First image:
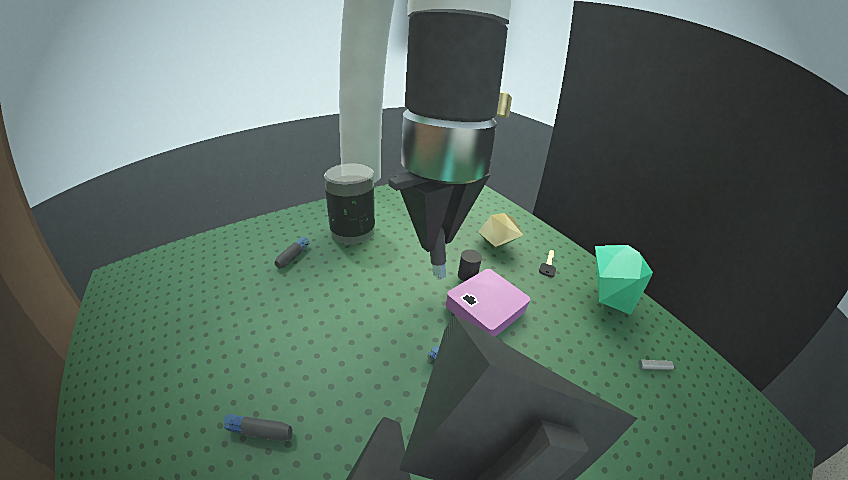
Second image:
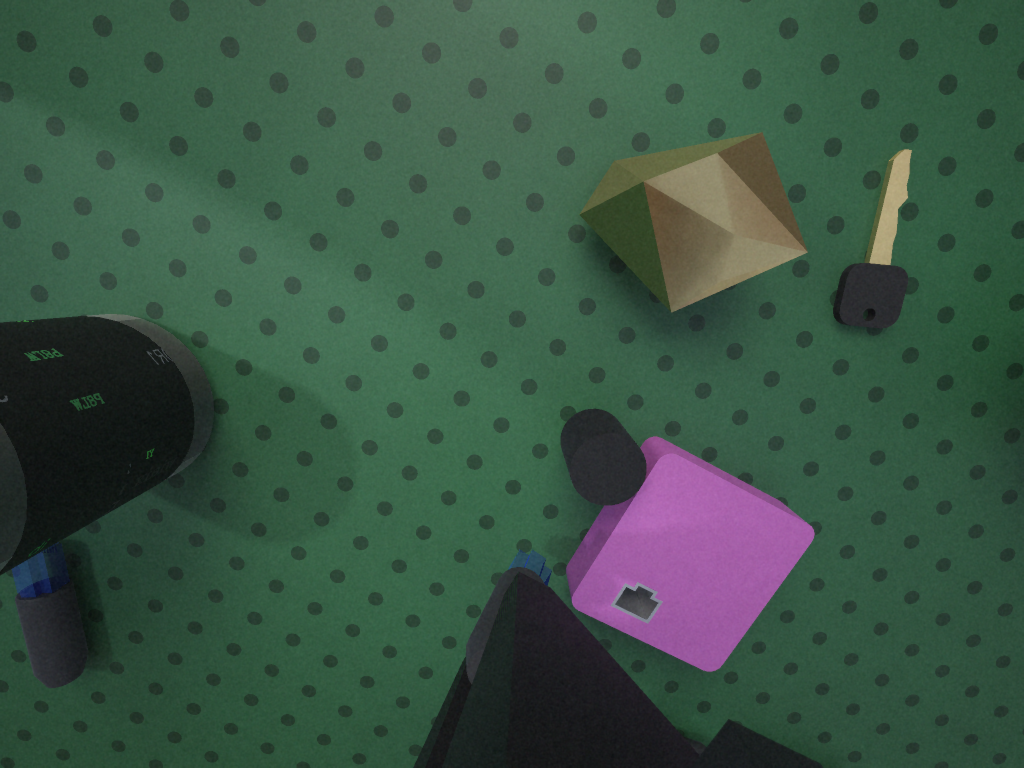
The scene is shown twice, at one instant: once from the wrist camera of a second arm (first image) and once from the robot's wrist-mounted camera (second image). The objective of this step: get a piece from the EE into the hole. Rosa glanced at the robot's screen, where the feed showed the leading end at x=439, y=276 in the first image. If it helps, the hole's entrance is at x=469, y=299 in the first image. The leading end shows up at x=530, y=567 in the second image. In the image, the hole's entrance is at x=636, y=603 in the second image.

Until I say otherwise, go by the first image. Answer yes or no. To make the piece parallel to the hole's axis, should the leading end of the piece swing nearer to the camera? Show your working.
Leading end at x=439, y=276
30 mm back along its center line: x=437, y=247
If it were straight, that would be at x=442, y=251
The difference has a component of 3.5 px further from the camera
At about 0.67 px/mm, that's 3.5 / 0.67 = 5.2 mm
Its back end leans asin(5.2 / 30) = 10° that way, so its leading end points nearer to the camera
So: no

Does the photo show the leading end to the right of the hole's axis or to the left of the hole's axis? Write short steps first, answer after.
Leading end at x=439, y=276, hole at x=469, y=299
Gap along the axis ≈ 3.3 mm
Pushed straight in, it lands at x=439, y=278
Its miss has a component of 33.4 px to the left
Scale that way ≈ 1.07 px/mm
Offset = 33.4 / 1.07 = 31.2 mm
So: left

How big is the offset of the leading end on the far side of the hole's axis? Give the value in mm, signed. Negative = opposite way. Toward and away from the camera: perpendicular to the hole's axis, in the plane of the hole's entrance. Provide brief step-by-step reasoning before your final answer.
The first image: leading end at x=439, y=276, hole at x=469, y=299
The second image: leading end at x=530, y=567, hole at x=636, y=603
Let g be the gap along the axis, d the offset away from the first image's camera, and s the offset to the right in the first image
s ≈ -31.1 mm
In the first image it looks 15.7 mm out along the axis: 0.71 g + 0.71 d + 0.06 s = 15.7
In the second image it looks -19.1 mm out along the axis: 0.62 g - 0.77 d + 0.15 s = -19.1
Solving: g = 3.3 mm, d = 21.4 mm
So: +21.4

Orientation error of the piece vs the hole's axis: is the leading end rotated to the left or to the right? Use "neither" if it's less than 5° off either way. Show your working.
Leading end at x=439, y=276
30 mm back along its center line: x=437, y=247
If it were straight, that would be at x=442, y=251
The difference has a component of 6.0 px to the left
At about 1.11 px/mm, that's 6.0 / 1.11 = 5.4 mm
Its back end leans asin(5.4 / 30) = 10° that way, so its leading end points to the right
So: right
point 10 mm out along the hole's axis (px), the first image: x=471, y=292
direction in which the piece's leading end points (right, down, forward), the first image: [0.08, 0.91, 0.39]
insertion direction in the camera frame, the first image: [-0.06, 0.81, 0.58]
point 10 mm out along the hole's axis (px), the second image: x=645, y=624
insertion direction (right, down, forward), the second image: [-0.01, -0.21, 0.98]
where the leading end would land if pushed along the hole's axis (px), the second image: x=530, y=561

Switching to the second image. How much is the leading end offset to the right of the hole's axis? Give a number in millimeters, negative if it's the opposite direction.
-29.9

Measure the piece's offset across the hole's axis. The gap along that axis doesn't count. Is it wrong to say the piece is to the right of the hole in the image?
Yes

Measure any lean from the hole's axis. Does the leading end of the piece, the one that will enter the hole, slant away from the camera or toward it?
away

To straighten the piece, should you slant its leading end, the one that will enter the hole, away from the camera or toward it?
toward

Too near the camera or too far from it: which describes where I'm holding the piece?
Too near the camera.

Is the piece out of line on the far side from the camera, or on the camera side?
On the camera side, 23.1 mm.
